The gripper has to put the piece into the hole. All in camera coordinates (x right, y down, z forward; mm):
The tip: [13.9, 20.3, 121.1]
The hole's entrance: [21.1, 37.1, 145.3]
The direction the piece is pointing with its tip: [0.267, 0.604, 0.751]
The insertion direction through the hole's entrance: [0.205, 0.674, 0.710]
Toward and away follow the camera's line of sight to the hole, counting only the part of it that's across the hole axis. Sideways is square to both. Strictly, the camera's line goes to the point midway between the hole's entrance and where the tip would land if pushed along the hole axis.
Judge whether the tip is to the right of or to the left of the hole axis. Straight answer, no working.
left

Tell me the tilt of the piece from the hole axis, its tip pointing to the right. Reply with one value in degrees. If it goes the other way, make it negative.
4

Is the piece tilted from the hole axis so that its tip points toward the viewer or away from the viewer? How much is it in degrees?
away, 4 degrees

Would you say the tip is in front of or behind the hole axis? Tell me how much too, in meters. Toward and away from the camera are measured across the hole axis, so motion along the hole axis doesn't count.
in front, 0.004 m
